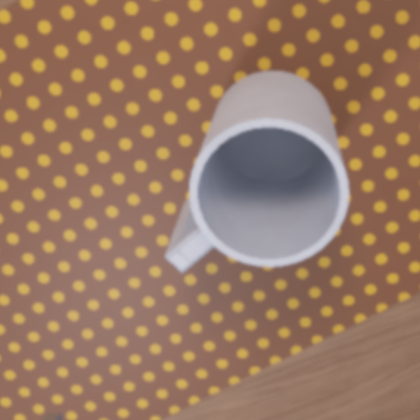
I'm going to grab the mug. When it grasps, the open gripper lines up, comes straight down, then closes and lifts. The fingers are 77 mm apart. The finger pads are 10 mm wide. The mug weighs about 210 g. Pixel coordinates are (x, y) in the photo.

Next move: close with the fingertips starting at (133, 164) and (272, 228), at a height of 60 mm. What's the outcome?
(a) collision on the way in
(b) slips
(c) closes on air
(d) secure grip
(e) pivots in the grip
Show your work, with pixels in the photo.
Way in: a finger hits the mug at (274, 257).
Answer: a
